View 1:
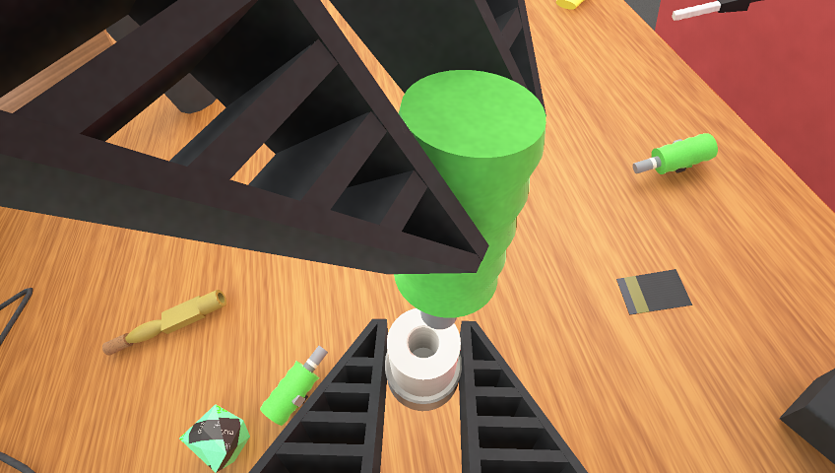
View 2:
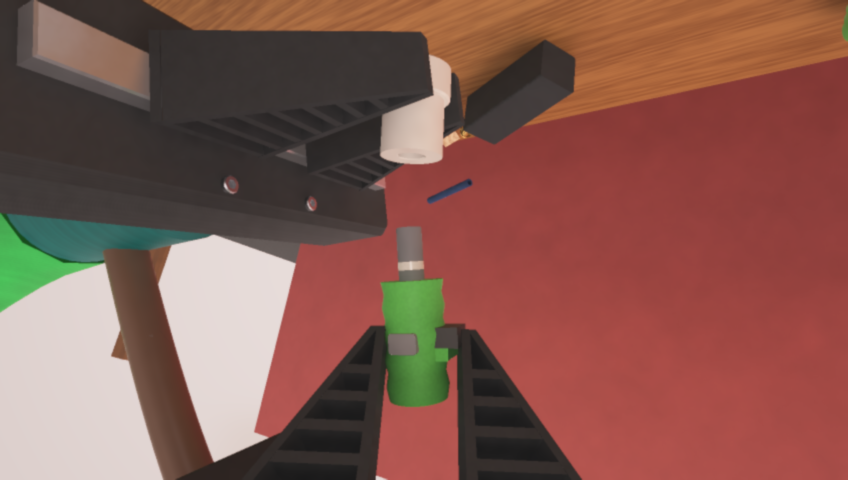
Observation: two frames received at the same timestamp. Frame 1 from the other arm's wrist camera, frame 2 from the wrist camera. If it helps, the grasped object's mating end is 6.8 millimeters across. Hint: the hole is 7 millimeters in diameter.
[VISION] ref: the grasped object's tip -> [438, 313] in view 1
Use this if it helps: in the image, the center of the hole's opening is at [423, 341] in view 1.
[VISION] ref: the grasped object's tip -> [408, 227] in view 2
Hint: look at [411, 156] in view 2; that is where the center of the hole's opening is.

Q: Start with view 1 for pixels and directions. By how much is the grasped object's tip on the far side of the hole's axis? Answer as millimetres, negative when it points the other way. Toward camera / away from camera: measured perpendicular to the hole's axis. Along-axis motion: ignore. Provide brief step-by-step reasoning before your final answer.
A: View 1: tip at [438, 313], hole at [423, 341]
View 2: tip at [408, 227], hole at [411, 156]
Let g be the gap along the axis, d the offset away from view 1's camera, and s the offset to the right in view 1
s ≈ 2.7 mm
In view 1 it looks 5.1 mm out along the axis: 0.33 g + 0.94 d - 0.04 s = 5.1
In view 2 it looks 18.8 mm out along the axis: 0.97 g - 0.1 d + 0.23 s = 18.8
Solving: g = 18.6 mm, d = -1.0 mm
Final answer: -1.0
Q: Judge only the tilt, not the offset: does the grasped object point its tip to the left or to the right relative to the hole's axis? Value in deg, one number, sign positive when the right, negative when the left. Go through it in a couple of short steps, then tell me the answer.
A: Tip at [438, 313]
30 mm back along its center line: [457, 202]
If it were straight, that would be at [447, 218]
The difference has a component of 9.8 px to the right
At about 7.8 px/mm, that's 9.8 / 7.8 = 1.3 mm
Its back end leans asin(1.3 / 30) = 2° that way, so its tip points to the left
Final answer: -2
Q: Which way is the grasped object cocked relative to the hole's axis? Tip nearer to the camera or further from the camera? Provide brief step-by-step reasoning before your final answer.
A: Tip at [438, 313]
30 mm back along its center line: [457, 202]
If it were straight, that would be at [447, 218]
The difference has a component of 17.8 px further from the camera
At about 6.25 px/mm, that's 17.8 / 6.25 = 2.8 mm
Its back end leans asin(2.8 / 30) = 5° that way, so its tip points nearer to the camera
Final answer: Nearer
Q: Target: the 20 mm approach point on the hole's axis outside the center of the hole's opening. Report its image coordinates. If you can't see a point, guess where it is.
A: [424, 303]
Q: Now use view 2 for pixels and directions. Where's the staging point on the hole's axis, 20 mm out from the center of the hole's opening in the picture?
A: [408, 232]
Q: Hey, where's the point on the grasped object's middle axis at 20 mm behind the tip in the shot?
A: [413, 303]
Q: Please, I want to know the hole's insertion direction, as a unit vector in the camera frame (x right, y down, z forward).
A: [0.04, -1.00, 0.08]
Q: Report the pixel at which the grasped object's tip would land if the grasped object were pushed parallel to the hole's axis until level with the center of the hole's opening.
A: [411, 159]
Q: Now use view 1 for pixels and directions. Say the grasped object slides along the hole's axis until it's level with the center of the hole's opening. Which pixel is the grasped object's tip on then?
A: [435, 347]
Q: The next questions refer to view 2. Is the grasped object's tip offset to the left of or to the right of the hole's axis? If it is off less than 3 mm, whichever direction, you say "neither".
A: neither
